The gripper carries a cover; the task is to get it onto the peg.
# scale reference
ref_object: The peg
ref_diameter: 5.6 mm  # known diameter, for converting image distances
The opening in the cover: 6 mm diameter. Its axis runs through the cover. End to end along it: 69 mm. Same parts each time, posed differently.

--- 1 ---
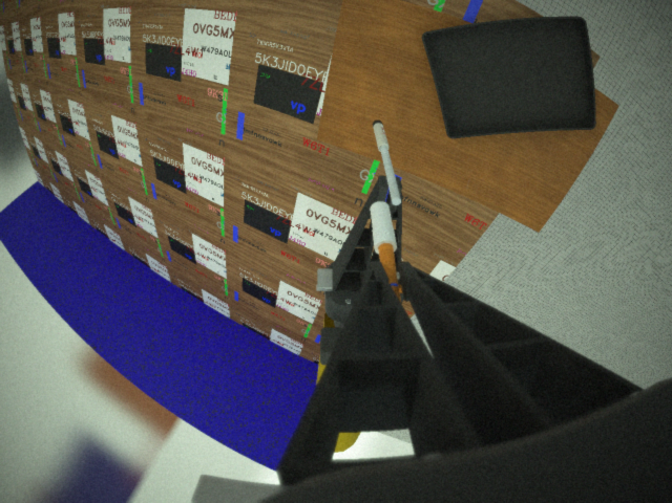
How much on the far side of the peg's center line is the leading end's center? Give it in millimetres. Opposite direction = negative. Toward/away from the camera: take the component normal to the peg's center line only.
+0.3

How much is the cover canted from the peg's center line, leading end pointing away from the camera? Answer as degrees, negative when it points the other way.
0
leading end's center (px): (379, 208)
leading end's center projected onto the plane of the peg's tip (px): (379, 205)

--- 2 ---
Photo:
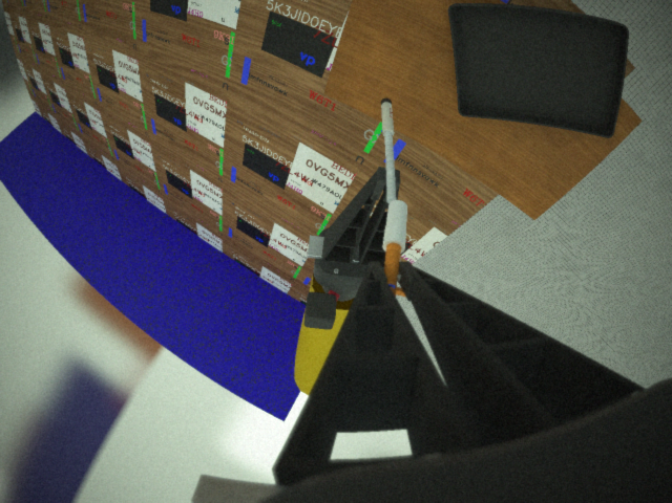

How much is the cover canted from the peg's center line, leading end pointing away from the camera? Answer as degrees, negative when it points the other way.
+10
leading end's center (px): (398, 206)
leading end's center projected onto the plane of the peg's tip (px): (397, 201)
